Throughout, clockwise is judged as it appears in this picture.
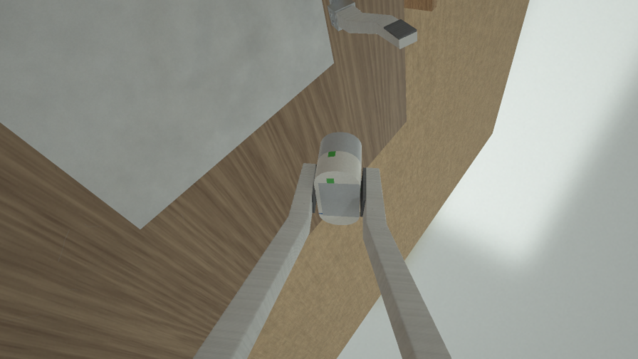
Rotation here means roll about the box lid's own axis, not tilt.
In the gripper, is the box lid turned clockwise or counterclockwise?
Counterclockwise
